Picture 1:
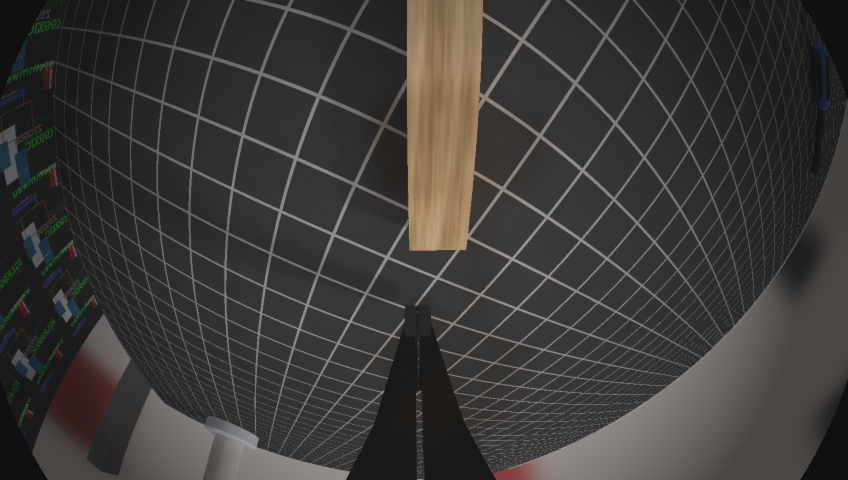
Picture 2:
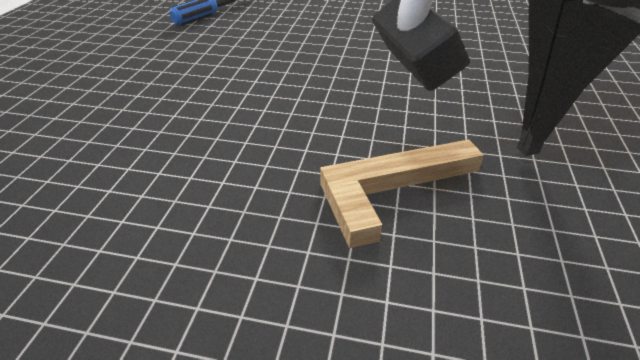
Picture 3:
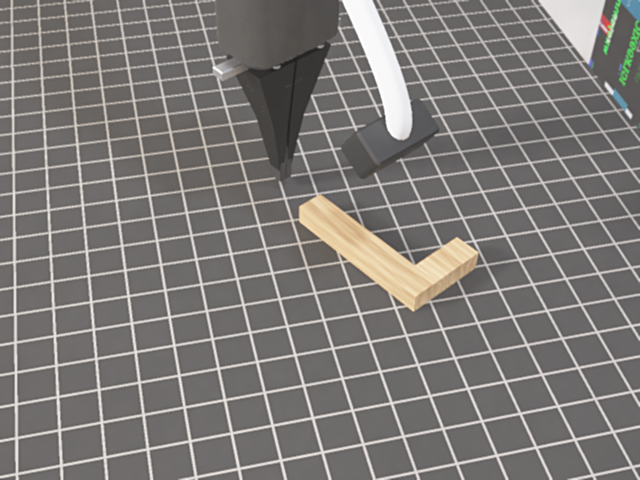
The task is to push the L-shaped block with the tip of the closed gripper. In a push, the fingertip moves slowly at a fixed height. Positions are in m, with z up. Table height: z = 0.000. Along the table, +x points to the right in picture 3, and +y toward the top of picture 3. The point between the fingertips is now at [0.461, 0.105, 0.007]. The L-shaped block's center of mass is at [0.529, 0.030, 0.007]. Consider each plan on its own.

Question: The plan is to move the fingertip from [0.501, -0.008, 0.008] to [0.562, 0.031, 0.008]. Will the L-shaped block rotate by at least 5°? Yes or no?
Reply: Yes

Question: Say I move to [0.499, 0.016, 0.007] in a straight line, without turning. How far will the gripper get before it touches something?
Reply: About 0.034 m

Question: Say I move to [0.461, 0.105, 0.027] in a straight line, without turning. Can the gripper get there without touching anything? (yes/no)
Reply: yes

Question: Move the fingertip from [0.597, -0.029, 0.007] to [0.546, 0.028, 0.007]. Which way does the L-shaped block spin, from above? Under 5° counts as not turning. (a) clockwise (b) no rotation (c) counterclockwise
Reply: c

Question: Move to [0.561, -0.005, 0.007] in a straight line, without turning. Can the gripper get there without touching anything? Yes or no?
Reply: No

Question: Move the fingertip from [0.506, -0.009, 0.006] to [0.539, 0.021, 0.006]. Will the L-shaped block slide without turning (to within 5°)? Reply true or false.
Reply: false

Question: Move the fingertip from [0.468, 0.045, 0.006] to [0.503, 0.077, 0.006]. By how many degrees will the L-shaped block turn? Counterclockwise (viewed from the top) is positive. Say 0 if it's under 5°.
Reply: -25

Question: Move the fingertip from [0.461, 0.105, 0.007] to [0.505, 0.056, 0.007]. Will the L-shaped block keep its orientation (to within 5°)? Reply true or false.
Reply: true

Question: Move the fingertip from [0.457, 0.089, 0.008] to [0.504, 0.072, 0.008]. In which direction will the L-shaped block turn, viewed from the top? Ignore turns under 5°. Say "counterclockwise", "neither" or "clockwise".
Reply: clockwise

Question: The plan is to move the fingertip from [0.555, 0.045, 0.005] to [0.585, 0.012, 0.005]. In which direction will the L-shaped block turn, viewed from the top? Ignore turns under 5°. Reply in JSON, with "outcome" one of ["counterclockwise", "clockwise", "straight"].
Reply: {"outcome": "clockwise"}

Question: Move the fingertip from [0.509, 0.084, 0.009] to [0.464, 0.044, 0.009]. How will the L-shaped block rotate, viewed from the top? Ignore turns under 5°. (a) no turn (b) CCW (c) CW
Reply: b

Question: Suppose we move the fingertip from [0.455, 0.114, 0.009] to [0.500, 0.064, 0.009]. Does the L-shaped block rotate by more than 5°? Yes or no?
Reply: No

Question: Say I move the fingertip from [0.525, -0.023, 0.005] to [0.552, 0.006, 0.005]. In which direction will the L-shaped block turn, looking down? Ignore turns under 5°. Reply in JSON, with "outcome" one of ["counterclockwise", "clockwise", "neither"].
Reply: {"outcome": "counterclockwise"}

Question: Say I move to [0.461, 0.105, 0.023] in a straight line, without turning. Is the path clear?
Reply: Yes.

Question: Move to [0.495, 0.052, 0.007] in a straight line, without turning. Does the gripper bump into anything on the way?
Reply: Yes.
